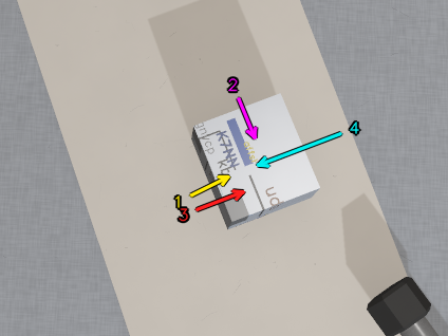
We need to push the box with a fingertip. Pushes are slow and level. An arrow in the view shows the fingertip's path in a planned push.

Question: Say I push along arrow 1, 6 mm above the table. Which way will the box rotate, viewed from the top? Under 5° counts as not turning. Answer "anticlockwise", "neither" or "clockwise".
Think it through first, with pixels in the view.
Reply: The push goes from (191, 195) to (228, 176).
In the view, it goes mostly right.
The center of mass is at (253, 162). Projected to the push's height, it's at (251, 166).
The push's line passes through the center of mass.
Pushing right, through the center of mass, slides it with almost no turn.
Answer: neither
